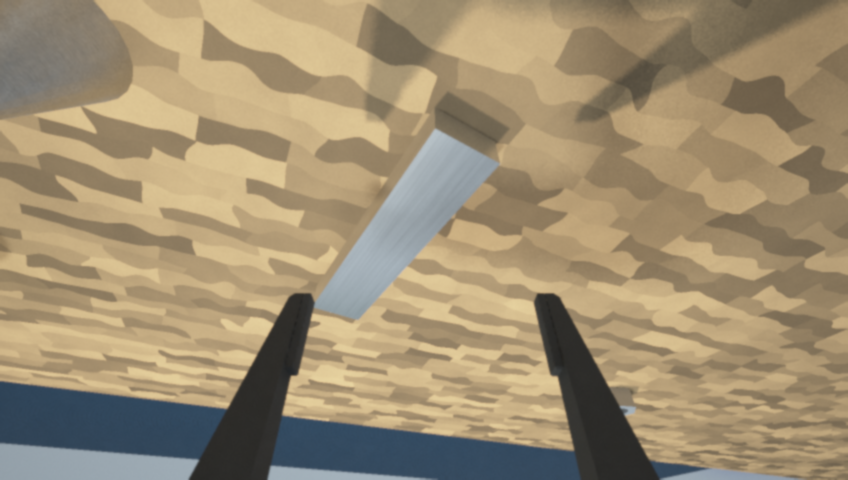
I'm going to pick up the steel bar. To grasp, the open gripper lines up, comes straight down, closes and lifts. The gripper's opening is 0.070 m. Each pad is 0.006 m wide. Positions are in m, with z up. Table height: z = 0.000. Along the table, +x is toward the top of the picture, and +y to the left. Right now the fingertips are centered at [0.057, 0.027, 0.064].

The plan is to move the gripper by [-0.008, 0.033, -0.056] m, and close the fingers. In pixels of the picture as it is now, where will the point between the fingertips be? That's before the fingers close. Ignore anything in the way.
[349, 199]

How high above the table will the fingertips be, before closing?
0.009 m

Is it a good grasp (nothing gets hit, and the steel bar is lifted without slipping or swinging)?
No

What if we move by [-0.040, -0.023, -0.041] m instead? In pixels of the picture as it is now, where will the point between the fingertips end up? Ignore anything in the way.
[472, 270]

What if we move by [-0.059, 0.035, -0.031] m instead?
[353, 310]
